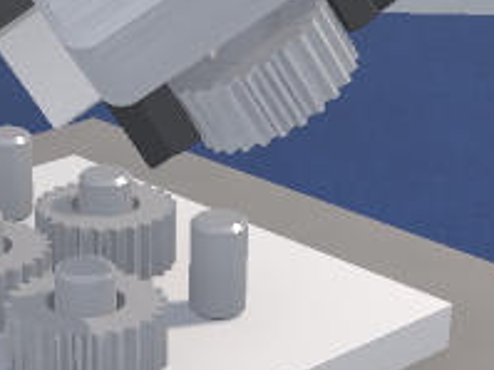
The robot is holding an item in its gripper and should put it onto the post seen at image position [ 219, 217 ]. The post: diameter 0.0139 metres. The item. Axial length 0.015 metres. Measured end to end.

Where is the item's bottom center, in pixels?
(279, 96)
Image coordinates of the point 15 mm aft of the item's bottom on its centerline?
(243, 39)
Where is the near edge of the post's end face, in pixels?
(218, 226)
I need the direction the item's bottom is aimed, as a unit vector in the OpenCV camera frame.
[0.54, 0.71, 0.45]
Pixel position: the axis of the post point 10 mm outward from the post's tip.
(220, 177)
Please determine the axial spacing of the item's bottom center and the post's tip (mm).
39.1 mm
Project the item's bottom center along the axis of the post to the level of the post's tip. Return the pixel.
(272, 267)
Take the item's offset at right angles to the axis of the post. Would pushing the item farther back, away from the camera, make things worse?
No
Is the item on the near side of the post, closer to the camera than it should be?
Yes
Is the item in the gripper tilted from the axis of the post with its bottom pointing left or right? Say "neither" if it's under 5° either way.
Right
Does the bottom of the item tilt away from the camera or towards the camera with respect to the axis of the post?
Away
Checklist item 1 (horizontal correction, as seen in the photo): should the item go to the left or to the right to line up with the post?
Left
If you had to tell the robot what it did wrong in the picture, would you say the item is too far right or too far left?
I'd say it's too far right.
